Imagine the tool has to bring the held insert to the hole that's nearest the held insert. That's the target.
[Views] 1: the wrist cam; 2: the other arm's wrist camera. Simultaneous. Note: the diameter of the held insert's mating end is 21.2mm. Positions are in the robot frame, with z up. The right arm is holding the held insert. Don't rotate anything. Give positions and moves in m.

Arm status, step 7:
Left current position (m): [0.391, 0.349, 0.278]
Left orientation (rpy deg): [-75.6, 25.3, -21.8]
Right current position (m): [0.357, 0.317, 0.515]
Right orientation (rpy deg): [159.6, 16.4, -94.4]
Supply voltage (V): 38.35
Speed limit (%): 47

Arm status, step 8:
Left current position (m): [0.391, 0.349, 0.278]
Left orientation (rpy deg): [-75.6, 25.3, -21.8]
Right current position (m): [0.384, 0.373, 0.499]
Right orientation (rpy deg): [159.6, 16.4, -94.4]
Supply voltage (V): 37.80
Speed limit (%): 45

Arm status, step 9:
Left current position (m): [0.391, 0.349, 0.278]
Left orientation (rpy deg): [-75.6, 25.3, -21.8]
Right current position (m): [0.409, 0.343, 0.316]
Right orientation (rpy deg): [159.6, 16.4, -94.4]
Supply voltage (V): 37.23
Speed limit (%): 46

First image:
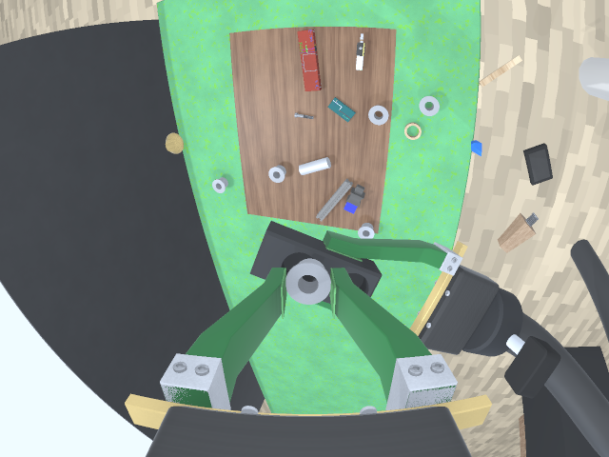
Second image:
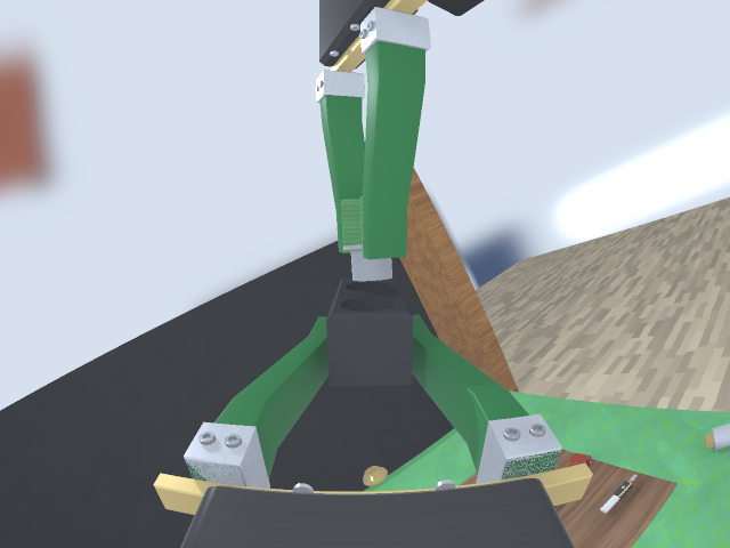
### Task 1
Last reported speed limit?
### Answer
46%
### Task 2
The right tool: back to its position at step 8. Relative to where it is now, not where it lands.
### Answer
[-0.025, 0.030, 0.183]
